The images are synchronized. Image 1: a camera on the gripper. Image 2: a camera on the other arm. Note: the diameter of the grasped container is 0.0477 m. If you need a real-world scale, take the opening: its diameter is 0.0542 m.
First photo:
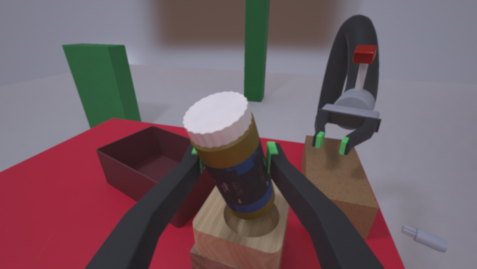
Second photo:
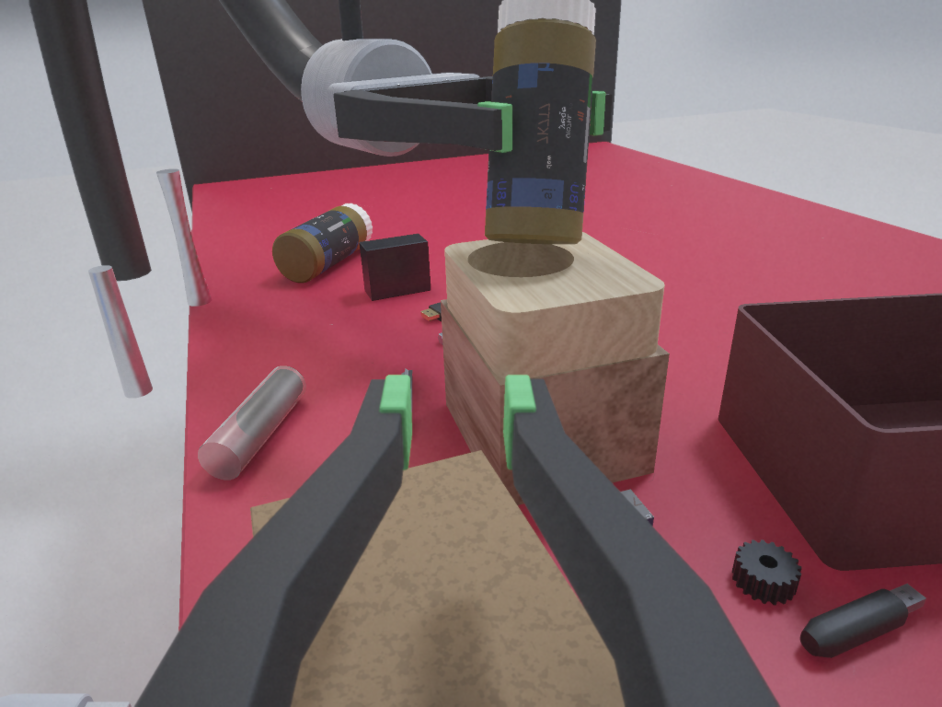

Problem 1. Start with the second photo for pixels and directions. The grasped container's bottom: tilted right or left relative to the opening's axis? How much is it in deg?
Left, 3°
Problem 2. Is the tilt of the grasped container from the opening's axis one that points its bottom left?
Yes
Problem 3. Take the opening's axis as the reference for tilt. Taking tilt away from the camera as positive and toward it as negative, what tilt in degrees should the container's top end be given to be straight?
-21°
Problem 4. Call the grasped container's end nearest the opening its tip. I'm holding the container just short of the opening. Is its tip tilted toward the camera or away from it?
Toward the camera.
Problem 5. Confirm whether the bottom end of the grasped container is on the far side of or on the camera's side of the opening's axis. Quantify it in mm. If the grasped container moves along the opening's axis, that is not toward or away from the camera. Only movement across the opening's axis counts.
Camera's side, 6.9 mm
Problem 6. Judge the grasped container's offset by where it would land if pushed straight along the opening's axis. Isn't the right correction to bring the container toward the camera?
No
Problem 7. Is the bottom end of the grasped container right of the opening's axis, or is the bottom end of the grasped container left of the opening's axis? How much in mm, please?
Right, 5.9 mm
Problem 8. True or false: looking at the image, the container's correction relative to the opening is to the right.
False
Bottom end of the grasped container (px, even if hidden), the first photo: (251, 197)
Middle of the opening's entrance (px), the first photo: (251, 212)
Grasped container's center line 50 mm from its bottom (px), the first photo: (237, 165)
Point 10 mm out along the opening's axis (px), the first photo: (251, 205)
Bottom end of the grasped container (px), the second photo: (532, 241)
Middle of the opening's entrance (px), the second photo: (520, 258)
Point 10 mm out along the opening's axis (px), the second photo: (520, 239)
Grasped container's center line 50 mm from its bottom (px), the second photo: (539, 136)
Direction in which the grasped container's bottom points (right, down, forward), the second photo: [-0.05, 0.99, 0.13]
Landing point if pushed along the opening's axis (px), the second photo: (532, 262)
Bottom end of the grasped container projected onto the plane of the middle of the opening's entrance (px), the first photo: (250, 205)
